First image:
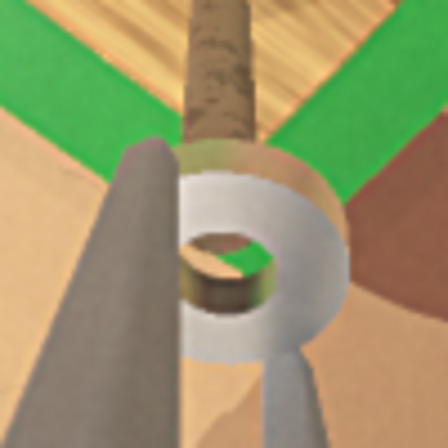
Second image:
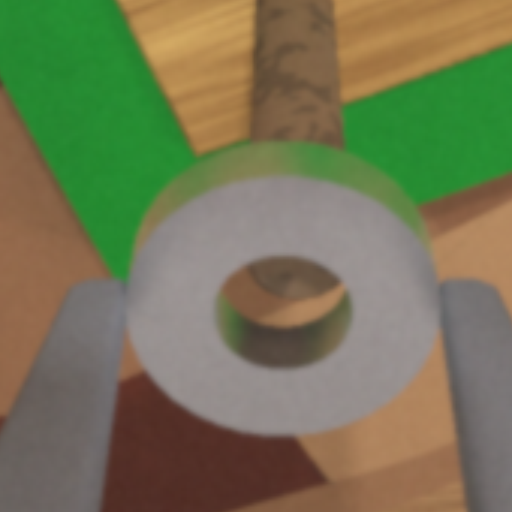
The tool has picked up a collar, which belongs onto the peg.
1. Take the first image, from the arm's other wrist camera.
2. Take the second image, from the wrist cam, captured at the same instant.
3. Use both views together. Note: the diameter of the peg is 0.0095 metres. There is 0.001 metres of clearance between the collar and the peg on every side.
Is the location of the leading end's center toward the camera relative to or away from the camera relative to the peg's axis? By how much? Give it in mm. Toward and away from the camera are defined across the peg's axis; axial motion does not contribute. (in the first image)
away, 1.1 mm

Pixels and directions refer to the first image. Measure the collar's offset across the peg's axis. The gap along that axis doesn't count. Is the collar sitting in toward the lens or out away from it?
out

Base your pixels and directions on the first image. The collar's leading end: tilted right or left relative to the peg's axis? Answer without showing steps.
right

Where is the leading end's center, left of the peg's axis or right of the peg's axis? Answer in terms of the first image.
right

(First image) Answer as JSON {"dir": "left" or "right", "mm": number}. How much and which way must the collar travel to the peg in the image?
{"dir": "left", "mm": 1.0}

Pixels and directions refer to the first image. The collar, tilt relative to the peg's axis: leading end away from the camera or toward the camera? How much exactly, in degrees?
toward, 2 degrees

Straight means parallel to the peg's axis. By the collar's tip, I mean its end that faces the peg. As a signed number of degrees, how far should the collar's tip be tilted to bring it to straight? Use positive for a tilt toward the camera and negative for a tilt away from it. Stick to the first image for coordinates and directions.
-2°

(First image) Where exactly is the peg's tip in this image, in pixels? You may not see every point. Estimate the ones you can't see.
(218,224)

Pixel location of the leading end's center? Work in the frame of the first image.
(227,237)

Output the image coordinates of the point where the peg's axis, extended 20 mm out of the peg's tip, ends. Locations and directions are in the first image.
(217,343)

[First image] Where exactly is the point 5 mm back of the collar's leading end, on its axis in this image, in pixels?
(225,265)

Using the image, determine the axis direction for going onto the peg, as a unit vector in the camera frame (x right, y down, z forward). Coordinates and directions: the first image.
[0.00, -0.36, 0.93]

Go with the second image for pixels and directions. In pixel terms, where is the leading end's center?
(283,272)

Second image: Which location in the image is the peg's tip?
(299,262)

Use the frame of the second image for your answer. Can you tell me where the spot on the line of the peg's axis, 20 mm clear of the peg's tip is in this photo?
(301,413)

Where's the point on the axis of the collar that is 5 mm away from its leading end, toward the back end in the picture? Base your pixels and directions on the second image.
(283,303)

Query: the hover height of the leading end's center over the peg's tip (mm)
1.0 mm

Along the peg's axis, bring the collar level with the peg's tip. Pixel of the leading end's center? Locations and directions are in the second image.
(283,265)

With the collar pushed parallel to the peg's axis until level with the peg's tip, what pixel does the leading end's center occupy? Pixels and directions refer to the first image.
(227,232)

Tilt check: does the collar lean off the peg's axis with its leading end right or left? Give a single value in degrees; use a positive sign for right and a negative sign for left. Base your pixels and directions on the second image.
0

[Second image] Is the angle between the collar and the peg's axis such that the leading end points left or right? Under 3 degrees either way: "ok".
ok
